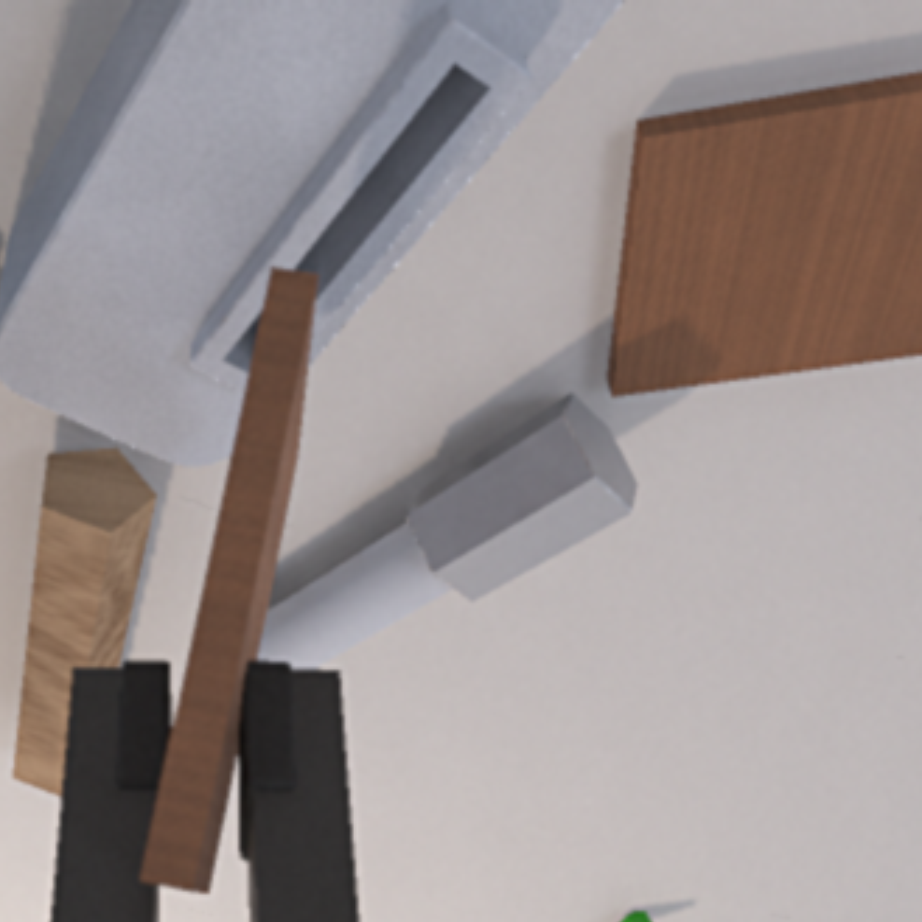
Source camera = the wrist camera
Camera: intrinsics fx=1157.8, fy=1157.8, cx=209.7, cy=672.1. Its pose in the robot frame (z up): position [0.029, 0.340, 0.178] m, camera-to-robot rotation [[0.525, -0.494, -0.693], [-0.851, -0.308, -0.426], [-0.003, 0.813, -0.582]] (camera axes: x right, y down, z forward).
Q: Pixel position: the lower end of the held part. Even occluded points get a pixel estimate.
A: (287, 376)

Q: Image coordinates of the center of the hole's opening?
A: (342, 238)

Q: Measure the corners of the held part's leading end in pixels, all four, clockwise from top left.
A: (271, 265), (319, 273), (298, 455), (264, 449)

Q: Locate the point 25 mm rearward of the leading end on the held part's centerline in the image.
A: (250, 556)

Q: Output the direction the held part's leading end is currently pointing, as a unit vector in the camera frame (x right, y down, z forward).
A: [0.20, -0.96, 0.18]

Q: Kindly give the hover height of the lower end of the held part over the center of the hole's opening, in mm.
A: 23.0

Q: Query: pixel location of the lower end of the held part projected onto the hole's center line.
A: (353, 346)

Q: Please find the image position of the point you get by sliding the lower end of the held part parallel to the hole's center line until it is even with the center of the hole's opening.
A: (281, 269)

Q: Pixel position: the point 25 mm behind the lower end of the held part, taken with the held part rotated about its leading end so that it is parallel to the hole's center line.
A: (295, 516)

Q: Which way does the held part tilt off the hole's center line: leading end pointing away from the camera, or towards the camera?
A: Towards

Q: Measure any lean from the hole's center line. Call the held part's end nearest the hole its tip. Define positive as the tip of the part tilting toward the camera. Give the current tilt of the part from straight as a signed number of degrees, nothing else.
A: 23

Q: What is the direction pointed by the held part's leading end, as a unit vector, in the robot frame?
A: [0.46, 0.05, -0.89]

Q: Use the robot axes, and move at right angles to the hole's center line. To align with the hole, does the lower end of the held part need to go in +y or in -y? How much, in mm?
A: 4.4 mm -y

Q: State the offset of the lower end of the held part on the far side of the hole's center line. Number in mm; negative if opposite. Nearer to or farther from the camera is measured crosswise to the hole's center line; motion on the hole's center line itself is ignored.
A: +3.8

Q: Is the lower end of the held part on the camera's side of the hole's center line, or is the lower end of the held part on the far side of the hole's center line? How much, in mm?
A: 3.8 mm to the far side

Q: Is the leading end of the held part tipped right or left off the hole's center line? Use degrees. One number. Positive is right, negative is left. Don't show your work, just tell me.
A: +15

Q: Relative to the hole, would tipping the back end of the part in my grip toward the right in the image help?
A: Yes

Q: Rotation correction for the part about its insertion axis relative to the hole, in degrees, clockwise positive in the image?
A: +31

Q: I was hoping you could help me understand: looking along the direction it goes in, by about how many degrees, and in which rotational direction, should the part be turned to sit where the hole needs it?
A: 31° clockwise

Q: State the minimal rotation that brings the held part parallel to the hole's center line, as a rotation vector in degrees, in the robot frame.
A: [-3, 27, 0]

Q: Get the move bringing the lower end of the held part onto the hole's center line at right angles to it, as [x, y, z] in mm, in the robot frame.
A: [8.5, -4.4, 0.0]
